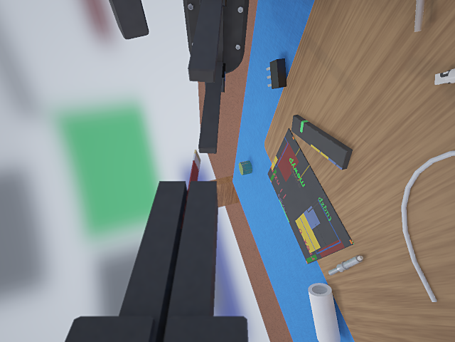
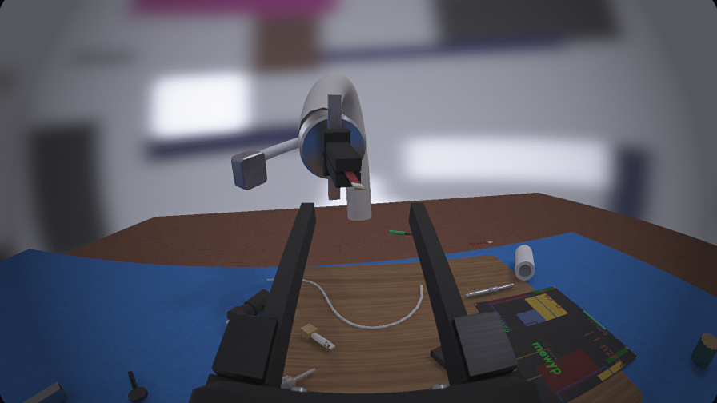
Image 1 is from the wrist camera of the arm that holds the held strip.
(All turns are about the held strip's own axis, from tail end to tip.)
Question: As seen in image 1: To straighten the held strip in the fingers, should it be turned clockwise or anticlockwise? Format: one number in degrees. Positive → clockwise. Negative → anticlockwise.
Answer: +14
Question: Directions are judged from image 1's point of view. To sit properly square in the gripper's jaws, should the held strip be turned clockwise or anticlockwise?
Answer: clockwise
